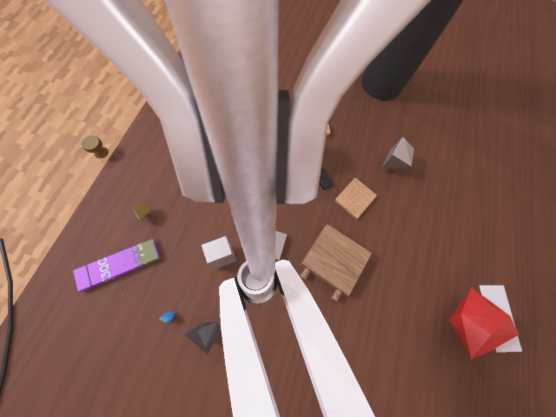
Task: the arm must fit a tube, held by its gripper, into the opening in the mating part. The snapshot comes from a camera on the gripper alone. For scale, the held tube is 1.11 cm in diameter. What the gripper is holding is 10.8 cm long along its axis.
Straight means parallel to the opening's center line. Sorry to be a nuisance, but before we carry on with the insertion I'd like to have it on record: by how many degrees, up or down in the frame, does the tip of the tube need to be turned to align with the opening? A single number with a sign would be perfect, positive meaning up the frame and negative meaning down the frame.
+3°
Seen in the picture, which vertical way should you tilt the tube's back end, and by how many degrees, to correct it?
Down, 3°
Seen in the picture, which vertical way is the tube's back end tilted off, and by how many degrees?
Up, 3°
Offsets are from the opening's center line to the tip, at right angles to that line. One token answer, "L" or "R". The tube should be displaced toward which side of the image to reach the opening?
L
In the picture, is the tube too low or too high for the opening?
It's too high in the picture.
